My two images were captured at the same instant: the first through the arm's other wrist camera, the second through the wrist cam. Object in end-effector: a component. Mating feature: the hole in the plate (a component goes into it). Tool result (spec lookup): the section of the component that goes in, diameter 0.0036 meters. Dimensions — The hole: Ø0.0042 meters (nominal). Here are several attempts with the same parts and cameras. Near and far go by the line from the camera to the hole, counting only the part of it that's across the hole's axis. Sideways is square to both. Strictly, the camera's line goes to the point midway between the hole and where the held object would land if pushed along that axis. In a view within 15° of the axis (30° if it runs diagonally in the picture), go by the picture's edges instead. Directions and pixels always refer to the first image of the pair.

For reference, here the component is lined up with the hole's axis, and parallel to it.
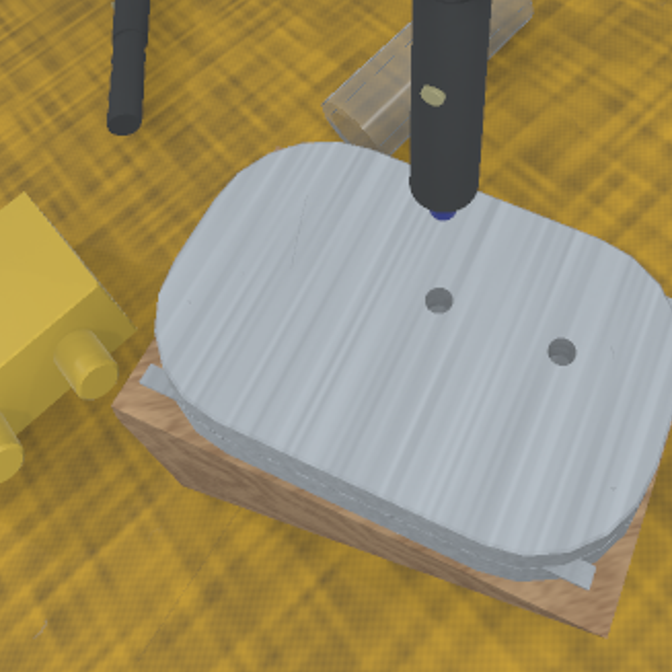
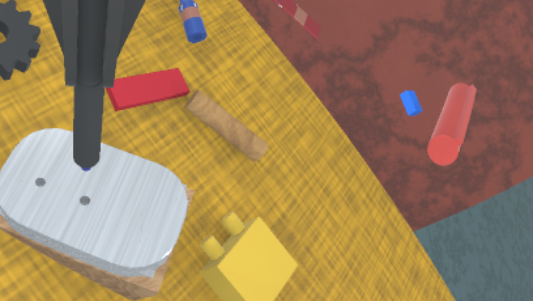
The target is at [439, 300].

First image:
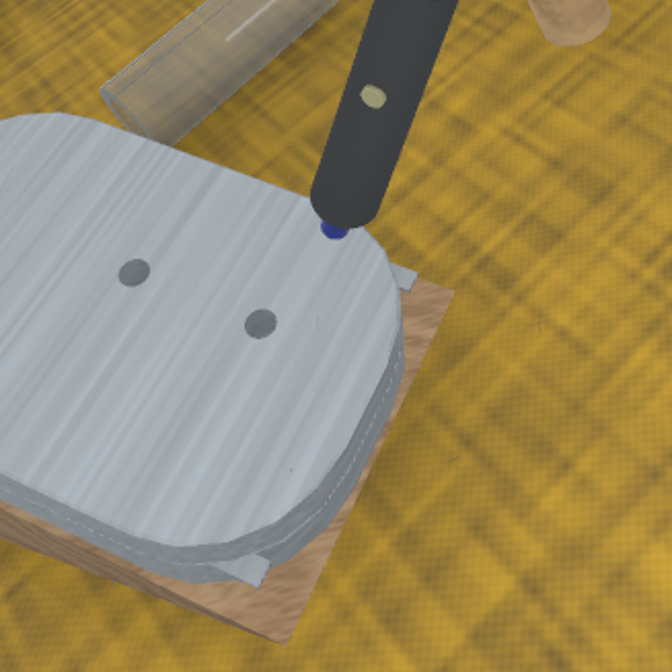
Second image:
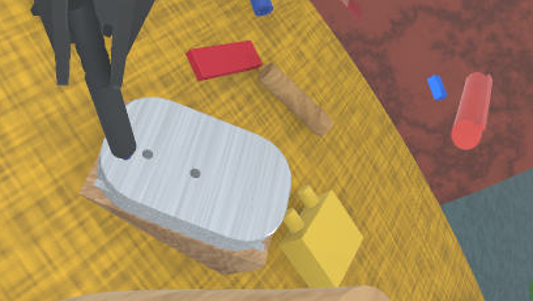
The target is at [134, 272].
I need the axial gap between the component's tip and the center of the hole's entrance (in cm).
1.14 cm
